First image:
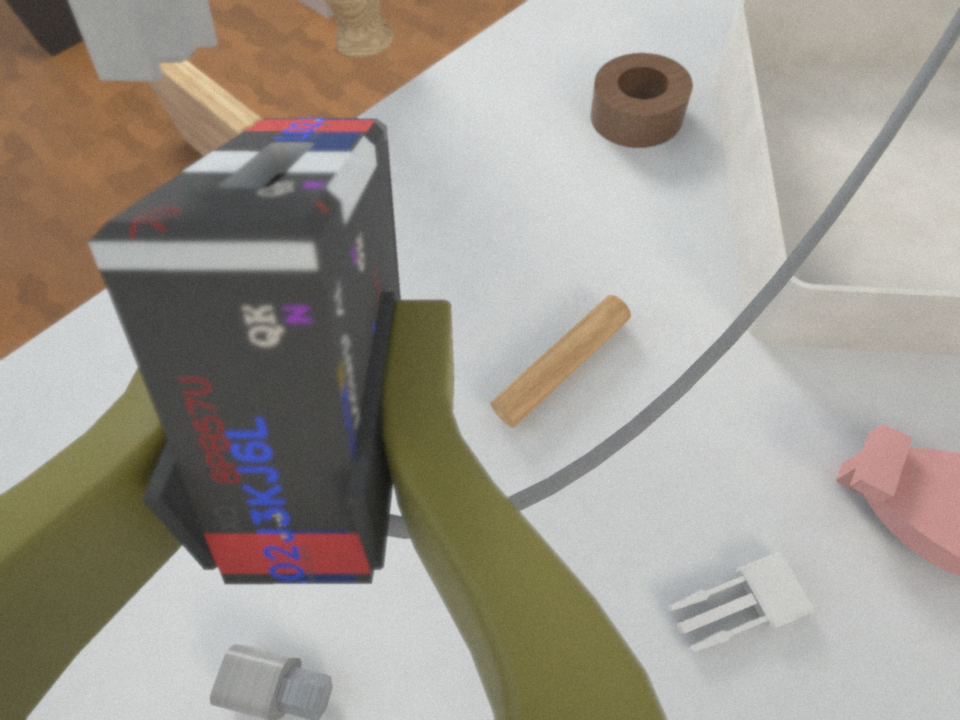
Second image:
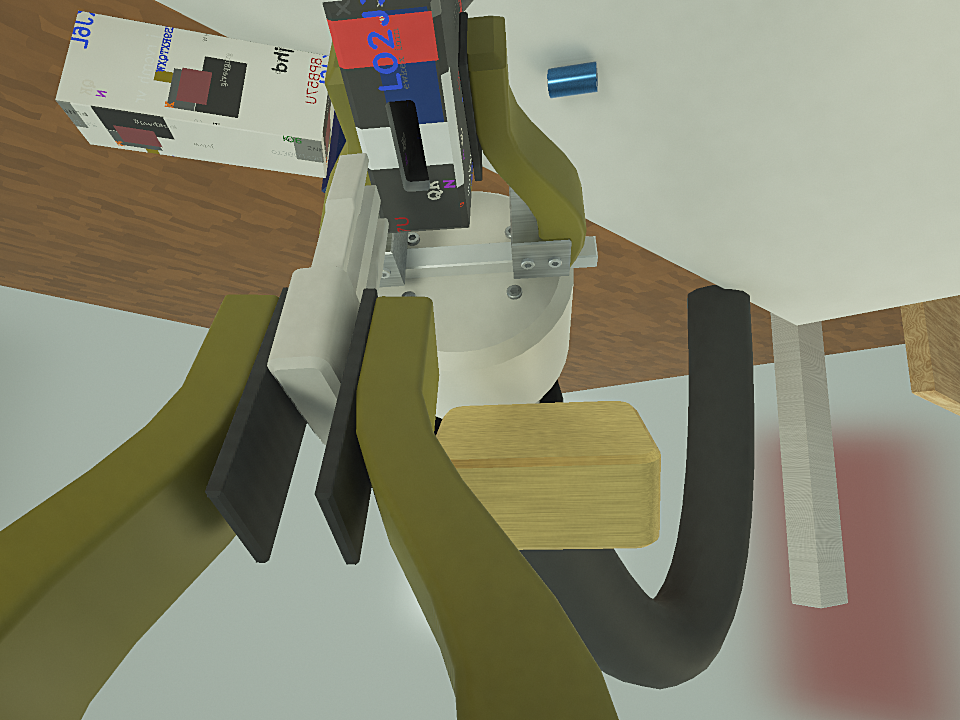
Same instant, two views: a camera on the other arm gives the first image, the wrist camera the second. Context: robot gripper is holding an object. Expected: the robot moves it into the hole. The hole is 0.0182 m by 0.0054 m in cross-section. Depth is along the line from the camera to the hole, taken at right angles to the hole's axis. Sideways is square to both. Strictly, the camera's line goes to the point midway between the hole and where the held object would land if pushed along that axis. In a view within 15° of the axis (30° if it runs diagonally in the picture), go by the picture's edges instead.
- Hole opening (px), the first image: (271, 162)
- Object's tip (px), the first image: (165, 60)
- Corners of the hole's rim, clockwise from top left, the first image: (215, 187), (271, 142), (315, 142), (271, 187)
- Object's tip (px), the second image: (365, 192)
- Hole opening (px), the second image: (409, 148)
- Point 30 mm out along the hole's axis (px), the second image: (389, 245)
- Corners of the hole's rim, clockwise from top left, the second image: (384, 102), (414, 99), (431, 190), (404, 192)
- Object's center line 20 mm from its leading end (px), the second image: (350, 270)
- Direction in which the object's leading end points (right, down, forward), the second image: [0.01, -0.80, 0.59]
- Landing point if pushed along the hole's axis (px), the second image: (373, 163)
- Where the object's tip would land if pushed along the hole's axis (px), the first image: (194, 168)
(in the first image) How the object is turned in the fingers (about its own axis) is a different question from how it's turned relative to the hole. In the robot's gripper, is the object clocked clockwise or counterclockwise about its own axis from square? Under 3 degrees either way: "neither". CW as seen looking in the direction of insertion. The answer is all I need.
Counterclockwise
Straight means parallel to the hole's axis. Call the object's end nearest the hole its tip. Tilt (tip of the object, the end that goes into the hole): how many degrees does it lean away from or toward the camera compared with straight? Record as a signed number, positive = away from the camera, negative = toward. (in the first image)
5°
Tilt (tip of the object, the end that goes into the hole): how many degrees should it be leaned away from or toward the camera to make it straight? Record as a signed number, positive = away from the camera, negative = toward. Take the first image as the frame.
-5°
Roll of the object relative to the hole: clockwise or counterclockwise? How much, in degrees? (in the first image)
1 degree counterclockwise
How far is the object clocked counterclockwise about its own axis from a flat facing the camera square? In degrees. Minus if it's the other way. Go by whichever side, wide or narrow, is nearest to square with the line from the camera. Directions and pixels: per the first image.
-25
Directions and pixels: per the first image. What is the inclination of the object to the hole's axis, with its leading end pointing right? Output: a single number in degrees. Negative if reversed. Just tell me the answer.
2
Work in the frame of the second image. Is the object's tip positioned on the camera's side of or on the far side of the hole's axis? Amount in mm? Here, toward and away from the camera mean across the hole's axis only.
5.3 mm to the far side
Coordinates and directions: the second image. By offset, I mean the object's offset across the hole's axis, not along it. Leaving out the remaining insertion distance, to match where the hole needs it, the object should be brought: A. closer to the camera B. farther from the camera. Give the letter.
A
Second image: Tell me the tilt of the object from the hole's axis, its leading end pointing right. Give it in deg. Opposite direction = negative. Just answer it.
-3
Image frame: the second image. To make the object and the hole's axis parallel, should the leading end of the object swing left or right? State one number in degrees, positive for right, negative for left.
3
